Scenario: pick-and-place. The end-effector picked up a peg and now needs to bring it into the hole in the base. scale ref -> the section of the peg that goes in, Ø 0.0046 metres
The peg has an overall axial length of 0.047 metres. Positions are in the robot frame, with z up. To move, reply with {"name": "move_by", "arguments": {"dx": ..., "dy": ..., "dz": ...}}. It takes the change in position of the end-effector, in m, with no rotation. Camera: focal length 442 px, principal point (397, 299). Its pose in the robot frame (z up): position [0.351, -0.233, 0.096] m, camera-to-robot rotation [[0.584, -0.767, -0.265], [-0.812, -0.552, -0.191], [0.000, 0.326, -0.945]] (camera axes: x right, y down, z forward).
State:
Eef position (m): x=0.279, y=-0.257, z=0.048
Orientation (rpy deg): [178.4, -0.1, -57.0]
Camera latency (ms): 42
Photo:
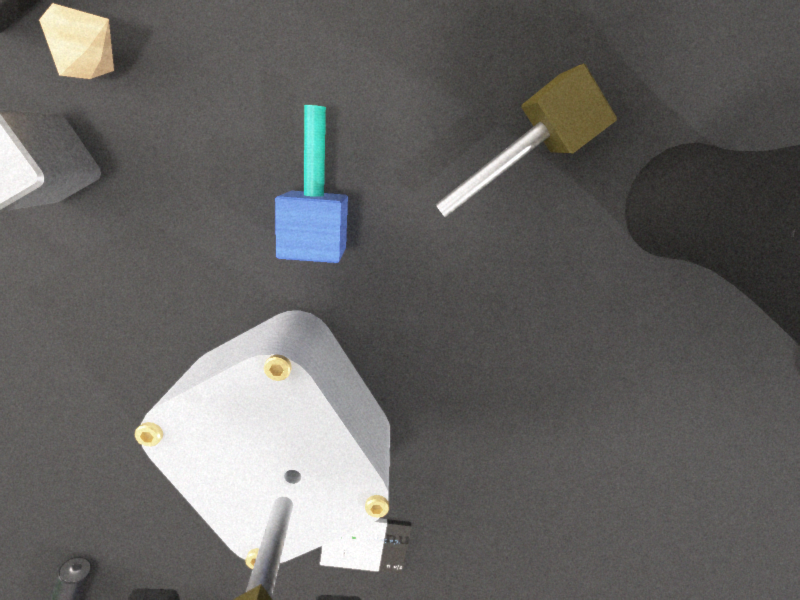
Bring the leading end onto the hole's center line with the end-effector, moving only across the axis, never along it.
{"name": "move_by", "arguments": {"dx": -0.009, "dy": -0.003, "dz": 0.000}}
